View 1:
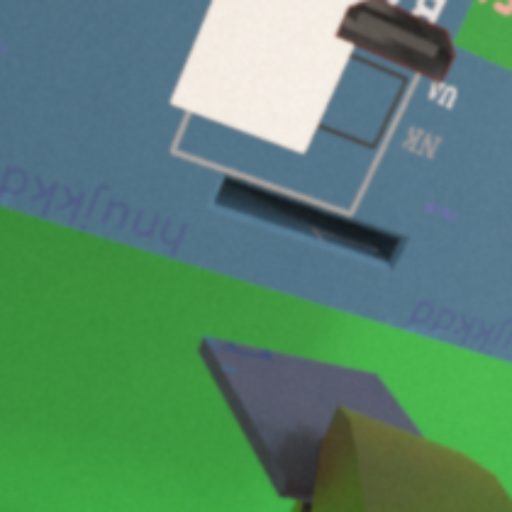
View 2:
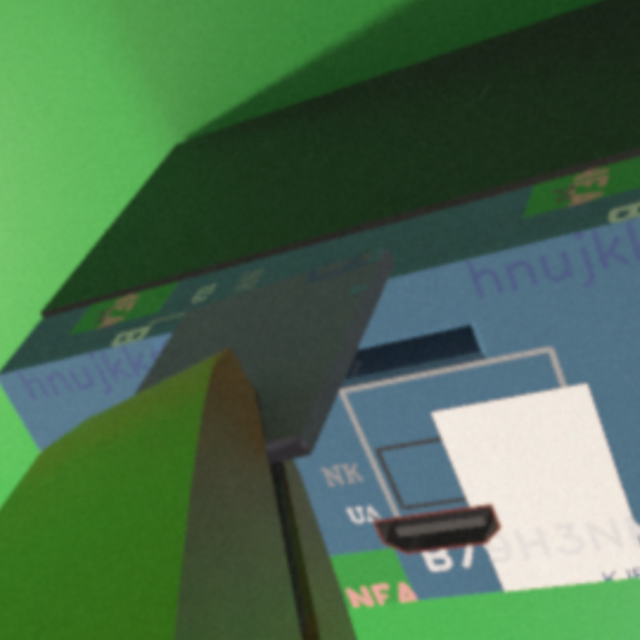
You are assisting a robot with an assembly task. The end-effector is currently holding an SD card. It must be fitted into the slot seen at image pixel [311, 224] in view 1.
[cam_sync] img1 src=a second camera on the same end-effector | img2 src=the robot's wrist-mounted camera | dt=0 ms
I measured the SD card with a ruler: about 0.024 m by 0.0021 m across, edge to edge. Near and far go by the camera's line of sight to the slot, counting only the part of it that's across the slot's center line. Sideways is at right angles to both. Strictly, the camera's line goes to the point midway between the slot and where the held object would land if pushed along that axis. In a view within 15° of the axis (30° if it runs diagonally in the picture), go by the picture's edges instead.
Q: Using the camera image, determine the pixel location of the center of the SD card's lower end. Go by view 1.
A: [289, 361]
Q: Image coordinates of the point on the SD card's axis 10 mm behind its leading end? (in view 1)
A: [316, 402]
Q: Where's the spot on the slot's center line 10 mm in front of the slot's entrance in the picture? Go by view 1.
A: [340, 258]
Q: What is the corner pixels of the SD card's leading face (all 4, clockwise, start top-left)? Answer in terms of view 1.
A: [202, 334], [376, 372], [369, 386], [196, 350]
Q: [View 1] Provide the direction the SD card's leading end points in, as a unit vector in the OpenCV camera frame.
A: [-0.36, -0.53, 0.77]
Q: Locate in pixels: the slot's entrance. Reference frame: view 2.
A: [367, 364]
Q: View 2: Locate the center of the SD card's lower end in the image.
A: [286, 287]
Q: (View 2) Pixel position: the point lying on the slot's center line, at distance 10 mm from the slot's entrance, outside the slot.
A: [344, 415]
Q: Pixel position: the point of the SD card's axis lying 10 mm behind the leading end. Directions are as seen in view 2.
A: [258, 339]
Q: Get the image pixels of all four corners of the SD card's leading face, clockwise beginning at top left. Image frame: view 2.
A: [186, 311], [386, 244], [395, 262], [195, 327]
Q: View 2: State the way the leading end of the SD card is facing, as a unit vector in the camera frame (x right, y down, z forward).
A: [0.33, -0.63, 0.70]
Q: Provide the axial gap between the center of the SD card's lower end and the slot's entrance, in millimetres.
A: 7.9
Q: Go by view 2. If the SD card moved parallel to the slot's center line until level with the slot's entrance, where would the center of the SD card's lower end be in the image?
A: [307, 250]
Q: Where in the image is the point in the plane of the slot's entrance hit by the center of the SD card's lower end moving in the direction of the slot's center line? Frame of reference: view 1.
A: [269, 331]
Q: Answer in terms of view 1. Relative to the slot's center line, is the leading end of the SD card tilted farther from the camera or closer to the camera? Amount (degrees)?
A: 1° farther
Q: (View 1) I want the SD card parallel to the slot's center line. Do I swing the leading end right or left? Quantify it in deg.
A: 0°
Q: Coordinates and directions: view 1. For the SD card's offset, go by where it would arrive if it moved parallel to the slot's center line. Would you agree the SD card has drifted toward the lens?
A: No
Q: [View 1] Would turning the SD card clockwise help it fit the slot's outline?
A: Yes.
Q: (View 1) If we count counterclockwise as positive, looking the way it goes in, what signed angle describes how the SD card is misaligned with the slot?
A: 3°
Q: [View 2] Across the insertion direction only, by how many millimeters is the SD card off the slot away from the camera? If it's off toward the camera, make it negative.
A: -9.9 mm
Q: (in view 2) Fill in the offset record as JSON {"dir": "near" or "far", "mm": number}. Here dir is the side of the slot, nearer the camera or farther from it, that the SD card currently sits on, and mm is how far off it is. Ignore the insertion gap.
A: {"dir": "near", "mm": 9.9}
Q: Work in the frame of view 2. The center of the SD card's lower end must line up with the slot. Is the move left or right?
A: Right
